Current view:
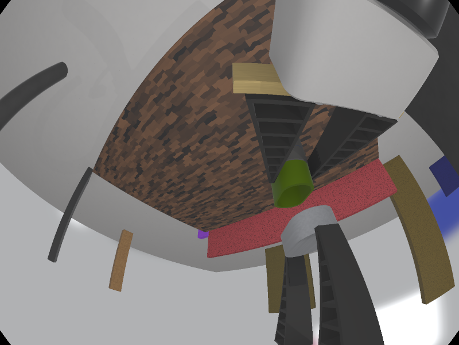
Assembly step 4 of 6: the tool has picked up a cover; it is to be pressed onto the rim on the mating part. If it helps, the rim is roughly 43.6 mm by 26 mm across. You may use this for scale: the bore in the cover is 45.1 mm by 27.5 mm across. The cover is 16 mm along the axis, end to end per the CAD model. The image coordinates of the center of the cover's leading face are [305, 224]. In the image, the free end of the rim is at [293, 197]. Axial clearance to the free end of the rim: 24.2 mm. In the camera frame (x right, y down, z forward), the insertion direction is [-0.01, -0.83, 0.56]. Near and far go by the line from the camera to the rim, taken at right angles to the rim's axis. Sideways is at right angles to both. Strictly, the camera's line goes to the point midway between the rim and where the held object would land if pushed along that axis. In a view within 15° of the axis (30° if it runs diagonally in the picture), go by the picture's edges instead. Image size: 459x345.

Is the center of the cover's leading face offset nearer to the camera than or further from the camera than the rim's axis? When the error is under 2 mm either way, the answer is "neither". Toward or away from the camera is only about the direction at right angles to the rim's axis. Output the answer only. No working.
nearer
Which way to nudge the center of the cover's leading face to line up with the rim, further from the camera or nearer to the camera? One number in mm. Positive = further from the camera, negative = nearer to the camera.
+4.6
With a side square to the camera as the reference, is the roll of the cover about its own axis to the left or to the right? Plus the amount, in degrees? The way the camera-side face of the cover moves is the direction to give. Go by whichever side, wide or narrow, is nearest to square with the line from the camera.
right, 28.9°
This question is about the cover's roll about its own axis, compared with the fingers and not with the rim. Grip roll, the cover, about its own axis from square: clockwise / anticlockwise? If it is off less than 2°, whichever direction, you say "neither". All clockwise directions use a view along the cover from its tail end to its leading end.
neither
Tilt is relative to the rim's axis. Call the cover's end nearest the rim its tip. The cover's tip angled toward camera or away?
away
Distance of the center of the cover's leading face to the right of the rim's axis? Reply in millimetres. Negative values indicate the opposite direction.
+5.0
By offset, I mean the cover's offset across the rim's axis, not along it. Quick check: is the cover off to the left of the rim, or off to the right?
It's off to the right.
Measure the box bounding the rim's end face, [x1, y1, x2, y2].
[274, 183, 314, 208]
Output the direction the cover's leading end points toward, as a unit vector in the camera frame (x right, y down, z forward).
[-0.09, -0.72, 0.69]
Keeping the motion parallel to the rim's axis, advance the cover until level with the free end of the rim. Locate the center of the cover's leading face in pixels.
[299, 193]
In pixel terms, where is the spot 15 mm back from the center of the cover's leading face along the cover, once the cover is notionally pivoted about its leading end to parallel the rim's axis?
[308, 245]
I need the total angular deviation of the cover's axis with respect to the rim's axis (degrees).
11.0°
